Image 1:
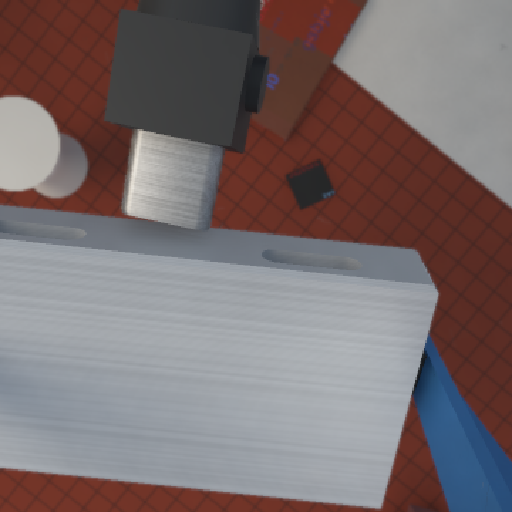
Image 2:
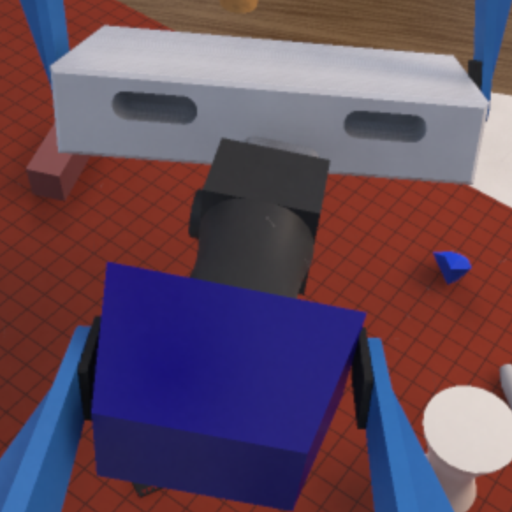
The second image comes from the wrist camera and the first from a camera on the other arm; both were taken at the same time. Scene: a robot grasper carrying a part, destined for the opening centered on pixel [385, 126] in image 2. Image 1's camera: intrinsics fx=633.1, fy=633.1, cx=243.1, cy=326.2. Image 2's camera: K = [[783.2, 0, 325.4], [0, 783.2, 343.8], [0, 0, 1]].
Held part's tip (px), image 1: (165, 221)
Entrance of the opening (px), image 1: (34, 229)
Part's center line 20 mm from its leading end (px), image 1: (182, 122)
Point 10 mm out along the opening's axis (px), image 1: (31, 179)
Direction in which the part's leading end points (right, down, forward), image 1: [-0.20, 0.95, 0.23]
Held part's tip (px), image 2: (281, 151)
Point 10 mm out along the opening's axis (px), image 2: (388, 139)
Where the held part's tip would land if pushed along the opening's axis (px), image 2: (281, 148)
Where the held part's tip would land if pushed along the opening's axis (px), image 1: (164, 230)

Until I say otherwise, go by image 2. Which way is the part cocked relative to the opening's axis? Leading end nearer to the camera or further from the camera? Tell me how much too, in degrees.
14° nearer

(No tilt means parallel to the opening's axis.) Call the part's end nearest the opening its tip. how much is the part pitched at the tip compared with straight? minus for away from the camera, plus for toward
+14°

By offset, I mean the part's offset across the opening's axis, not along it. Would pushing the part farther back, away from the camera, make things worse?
Yes

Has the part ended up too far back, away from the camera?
Yes

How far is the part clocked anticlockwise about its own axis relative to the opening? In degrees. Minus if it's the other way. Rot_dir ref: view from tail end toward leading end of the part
-5

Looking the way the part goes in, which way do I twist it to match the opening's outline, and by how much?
Counterclockwise, 5°

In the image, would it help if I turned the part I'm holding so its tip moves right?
No

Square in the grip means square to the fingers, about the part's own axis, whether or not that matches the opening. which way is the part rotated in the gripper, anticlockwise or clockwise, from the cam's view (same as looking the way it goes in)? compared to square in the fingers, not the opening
clockwise

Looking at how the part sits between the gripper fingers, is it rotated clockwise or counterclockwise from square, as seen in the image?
Clockwise

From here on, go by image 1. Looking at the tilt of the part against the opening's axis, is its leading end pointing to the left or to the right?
Left

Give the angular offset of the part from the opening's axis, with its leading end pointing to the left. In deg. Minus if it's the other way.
9
